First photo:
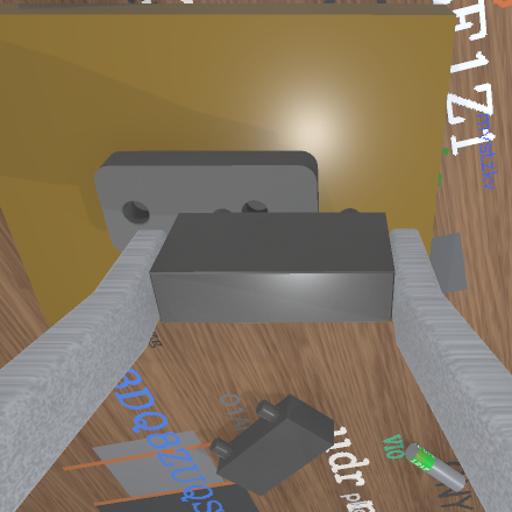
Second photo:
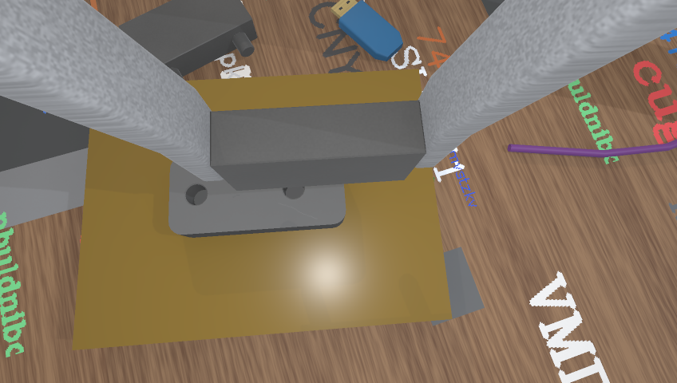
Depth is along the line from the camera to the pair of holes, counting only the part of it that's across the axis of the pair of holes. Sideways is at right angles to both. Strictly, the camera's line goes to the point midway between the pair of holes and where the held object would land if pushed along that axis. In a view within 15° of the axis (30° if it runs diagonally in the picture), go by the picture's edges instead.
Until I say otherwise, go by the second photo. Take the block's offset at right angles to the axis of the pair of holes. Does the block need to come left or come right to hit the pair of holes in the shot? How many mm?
Left, 31.8 mm
